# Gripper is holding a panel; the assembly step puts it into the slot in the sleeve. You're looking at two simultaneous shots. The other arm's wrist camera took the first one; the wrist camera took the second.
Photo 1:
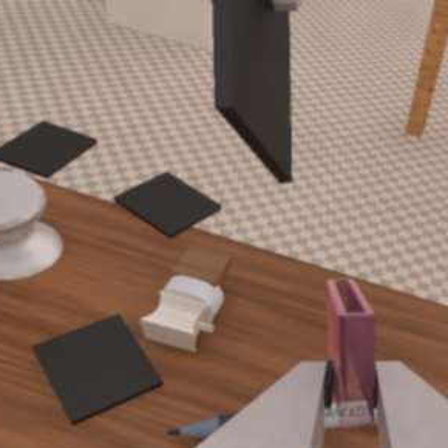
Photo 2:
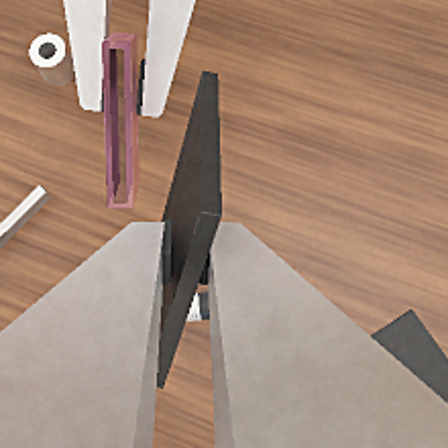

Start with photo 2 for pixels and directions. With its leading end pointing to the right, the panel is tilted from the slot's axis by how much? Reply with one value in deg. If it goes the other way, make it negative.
1
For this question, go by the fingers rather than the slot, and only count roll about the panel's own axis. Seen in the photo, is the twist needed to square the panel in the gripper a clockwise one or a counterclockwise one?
It's a counterclockwise twist.
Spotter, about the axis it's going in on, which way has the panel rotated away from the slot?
Clockwise
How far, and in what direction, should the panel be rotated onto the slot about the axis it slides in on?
13 degrees counterclockwise
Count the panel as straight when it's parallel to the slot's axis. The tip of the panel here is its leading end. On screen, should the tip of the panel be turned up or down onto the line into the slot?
down
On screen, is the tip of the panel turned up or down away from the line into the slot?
up
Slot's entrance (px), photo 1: (347, 293)
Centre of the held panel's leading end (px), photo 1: (260, 152)
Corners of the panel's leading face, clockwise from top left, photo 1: (214, 108), (232, 106), (292, 183), (279, 184)
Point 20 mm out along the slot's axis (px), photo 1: (346, 212)
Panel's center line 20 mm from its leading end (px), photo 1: (258, 64)
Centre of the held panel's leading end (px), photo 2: (187, 154)
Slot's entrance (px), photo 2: (118, 129)
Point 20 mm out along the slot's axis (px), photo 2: (110, 145)
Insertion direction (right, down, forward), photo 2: [0.00, -0.35, 0.94]
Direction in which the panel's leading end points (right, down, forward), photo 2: [0.03, -0.61, 0.79]
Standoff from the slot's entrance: 33 mm
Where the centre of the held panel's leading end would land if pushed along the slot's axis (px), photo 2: (187, 125)
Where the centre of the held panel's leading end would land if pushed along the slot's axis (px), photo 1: (268, 296)
